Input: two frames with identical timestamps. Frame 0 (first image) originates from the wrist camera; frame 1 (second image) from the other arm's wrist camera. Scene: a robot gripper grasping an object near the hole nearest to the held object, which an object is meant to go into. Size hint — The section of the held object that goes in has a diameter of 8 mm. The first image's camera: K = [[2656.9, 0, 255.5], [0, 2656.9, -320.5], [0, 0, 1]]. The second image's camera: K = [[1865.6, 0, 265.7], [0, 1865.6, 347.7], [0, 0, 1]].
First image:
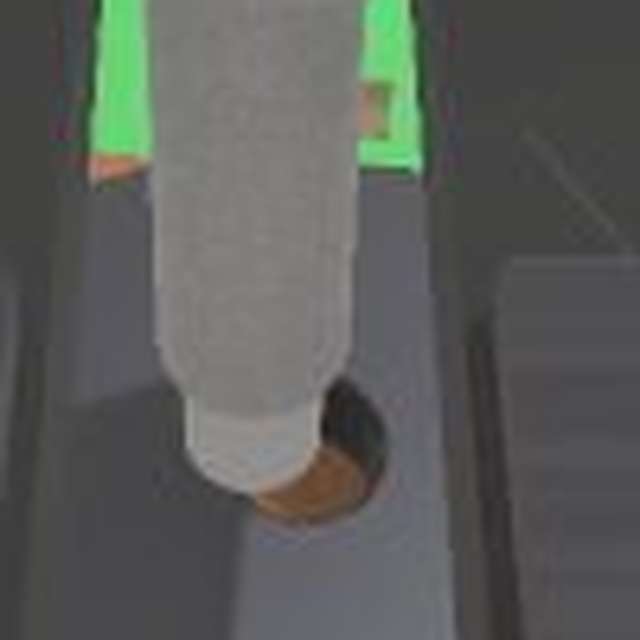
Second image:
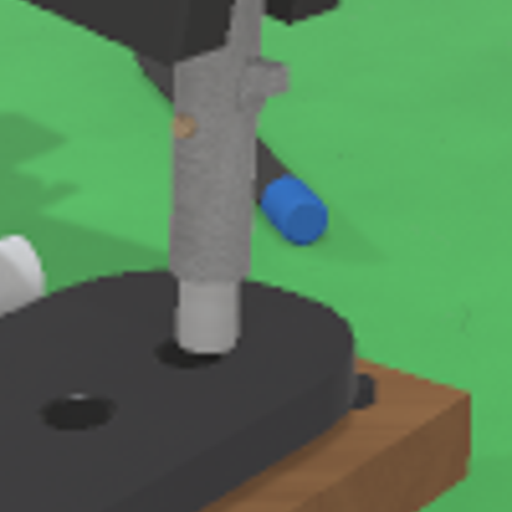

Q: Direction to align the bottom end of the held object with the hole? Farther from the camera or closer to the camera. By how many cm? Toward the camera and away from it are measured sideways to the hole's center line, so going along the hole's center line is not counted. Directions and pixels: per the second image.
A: closer, 0.22 cm

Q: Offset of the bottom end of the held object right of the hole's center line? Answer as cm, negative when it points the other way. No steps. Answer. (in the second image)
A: 0.22

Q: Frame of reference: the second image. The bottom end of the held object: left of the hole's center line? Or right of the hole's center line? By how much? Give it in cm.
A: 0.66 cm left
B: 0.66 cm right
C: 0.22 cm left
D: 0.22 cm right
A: D

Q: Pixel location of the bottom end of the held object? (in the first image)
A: (252, 433)

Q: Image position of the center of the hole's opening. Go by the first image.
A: (304, 444)

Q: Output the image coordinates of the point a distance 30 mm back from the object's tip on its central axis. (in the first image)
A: (254, 119)

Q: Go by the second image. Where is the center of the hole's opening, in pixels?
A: (190, 351)

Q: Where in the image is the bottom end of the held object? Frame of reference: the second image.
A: (206, 341)

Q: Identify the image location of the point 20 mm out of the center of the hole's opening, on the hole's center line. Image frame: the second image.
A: (183, 210)

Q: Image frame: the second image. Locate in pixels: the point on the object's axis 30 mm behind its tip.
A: (215, 127)

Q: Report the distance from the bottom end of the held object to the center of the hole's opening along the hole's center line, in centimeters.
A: 0.04 cm

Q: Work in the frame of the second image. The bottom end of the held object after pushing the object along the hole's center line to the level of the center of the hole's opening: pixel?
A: (206, 344)

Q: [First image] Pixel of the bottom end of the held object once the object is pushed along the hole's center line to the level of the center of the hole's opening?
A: (252, 436)

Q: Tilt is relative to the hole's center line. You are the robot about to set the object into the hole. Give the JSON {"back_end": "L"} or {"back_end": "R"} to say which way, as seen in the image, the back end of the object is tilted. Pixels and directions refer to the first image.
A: {"back_end": "L"}

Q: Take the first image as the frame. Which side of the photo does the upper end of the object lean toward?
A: The left.
